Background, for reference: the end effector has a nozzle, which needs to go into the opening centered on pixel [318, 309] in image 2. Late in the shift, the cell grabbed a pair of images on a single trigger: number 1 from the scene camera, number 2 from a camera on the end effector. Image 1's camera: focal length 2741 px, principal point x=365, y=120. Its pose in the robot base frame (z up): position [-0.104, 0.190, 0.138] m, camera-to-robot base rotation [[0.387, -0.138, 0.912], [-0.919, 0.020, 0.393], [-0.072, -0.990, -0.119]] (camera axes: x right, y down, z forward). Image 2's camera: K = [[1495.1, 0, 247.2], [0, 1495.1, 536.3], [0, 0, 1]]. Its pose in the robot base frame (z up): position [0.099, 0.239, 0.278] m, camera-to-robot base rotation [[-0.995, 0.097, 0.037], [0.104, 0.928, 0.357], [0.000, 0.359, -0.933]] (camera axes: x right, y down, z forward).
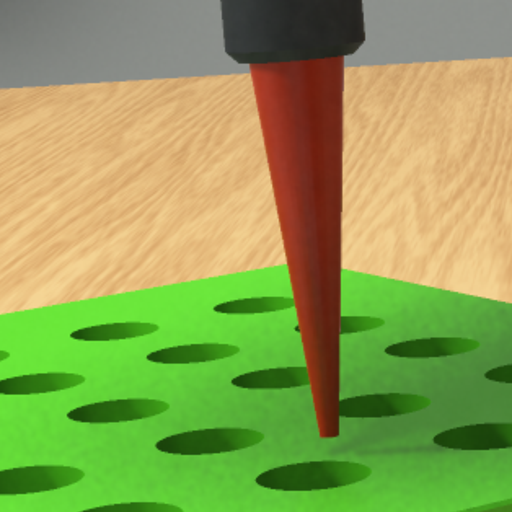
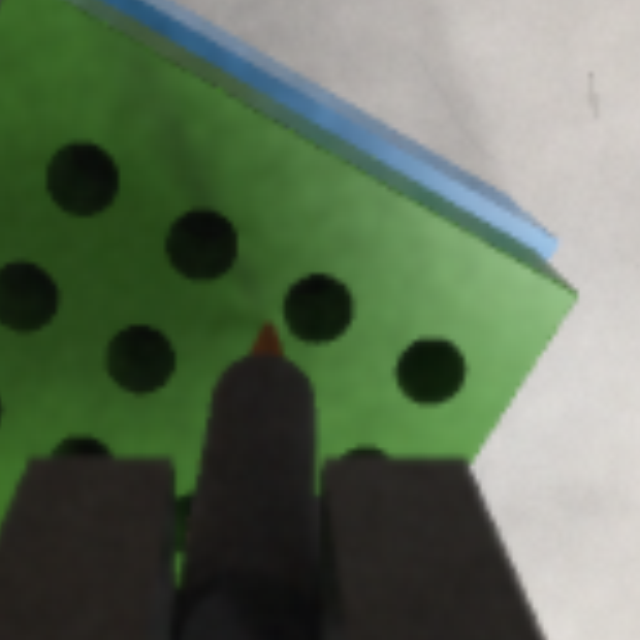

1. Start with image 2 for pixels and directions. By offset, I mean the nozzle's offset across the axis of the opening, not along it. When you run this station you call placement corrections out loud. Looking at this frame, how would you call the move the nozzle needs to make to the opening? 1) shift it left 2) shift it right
2
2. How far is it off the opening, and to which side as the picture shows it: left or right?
6.5 mm to the left
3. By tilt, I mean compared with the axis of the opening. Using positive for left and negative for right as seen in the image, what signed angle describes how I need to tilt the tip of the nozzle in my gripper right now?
2°
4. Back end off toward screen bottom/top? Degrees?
Toward screen bottom, 2°
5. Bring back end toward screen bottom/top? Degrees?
Toward screen top, 2°
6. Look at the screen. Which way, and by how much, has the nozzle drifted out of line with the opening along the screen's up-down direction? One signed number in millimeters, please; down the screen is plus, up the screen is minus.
+2.0 mm
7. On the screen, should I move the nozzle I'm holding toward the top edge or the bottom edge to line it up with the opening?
top
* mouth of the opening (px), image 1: x=313, y=475
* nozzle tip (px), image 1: x=329, y=436
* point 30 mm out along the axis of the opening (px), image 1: x=285, y=111
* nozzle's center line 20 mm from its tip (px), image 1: x=308, y=200
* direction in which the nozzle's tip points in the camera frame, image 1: [0.09, 0.99, 0.07]
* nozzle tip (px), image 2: x=269, y=327
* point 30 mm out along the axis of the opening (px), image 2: x=329, y=366
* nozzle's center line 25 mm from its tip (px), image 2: x=265, y=383
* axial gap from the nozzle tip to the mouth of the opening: 1.6 mm
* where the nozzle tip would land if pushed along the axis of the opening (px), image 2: x=269, y=324
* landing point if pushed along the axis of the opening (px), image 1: x=330, y=454
